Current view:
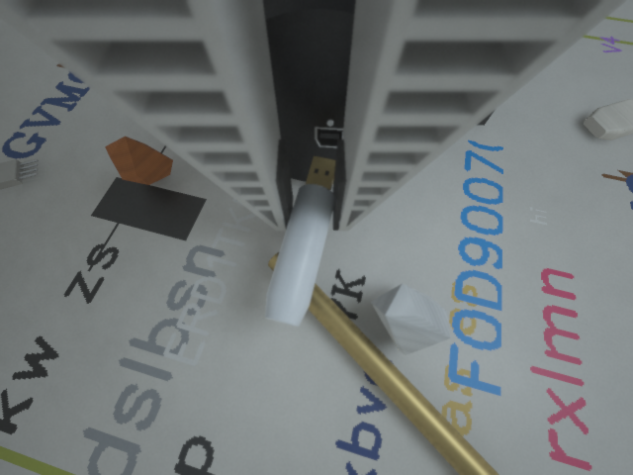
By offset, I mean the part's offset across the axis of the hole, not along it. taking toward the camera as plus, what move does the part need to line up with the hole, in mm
+5 mm

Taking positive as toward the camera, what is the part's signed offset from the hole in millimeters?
-5 mm

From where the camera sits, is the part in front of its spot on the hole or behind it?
behind

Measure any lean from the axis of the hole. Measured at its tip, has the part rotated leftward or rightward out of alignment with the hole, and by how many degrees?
Rightward, 9°

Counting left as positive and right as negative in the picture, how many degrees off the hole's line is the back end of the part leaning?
9°

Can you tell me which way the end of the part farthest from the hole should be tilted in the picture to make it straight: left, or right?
Right

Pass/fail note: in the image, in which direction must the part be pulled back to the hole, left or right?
Right

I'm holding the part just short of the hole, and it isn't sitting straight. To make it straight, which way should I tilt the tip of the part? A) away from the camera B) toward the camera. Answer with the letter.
A
